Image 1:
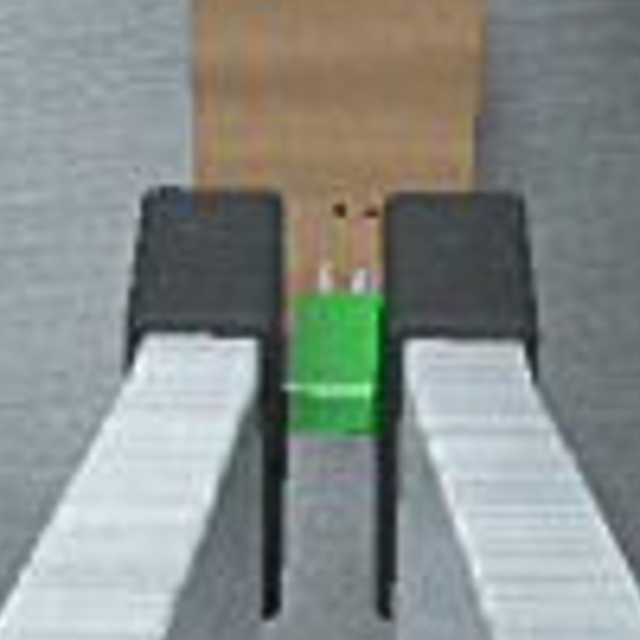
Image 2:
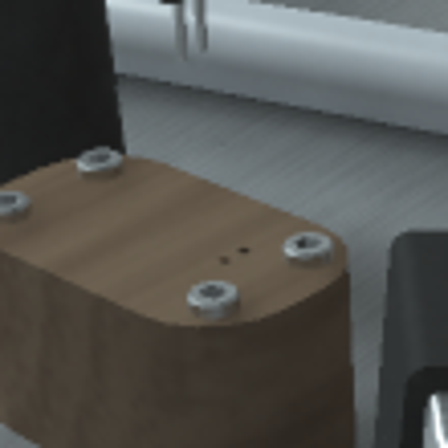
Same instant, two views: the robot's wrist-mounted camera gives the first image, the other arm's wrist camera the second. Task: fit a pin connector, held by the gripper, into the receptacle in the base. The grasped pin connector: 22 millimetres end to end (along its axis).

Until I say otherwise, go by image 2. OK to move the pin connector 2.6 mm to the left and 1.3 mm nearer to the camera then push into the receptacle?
Not yet. That move goes the wrong way. Tilt the pin connector's back end 4° further from the camera, pivoting on its tip. Shift the pin connector 2.6 mm to the right and 1.3 mm nearer to the camera. Then guide it straight in.
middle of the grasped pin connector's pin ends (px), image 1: (343, 272)
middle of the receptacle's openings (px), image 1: (355, 213)
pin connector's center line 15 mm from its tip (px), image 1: (333, 363)
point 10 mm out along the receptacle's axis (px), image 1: (355, 256)
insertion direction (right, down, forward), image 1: [-0.02, -0.38, 0.92]
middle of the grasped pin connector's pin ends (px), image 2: (192, 54)
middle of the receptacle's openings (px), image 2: (235, 254)
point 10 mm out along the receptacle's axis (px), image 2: (228, 161)
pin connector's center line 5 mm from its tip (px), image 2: (189, 6)
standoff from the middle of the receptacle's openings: 20.5 mm
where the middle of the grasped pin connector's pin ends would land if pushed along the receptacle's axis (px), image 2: (207, 250)
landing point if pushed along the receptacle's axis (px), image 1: (343, 182)
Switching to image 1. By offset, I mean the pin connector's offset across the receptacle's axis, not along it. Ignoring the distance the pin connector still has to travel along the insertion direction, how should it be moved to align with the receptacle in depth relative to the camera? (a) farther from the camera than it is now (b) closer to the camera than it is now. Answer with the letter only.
a
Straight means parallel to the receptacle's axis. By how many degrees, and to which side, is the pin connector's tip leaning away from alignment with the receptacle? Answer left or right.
2 degrees, right
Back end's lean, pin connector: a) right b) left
b
